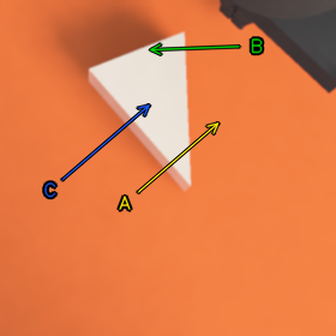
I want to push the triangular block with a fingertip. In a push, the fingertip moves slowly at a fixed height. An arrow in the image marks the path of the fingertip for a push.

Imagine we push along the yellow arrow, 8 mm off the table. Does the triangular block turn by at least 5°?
Yes
